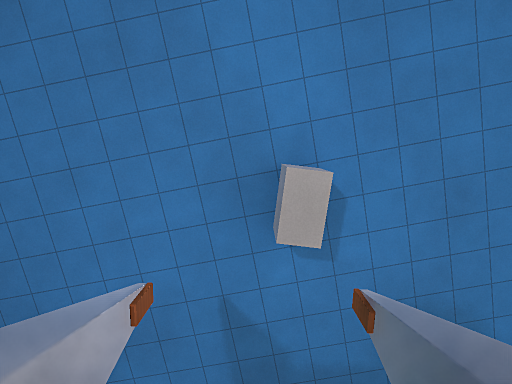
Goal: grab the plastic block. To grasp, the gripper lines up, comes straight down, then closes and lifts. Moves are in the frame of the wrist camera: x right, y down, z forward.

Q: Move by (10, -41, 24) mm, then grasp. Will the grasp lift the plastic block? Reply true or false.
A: true
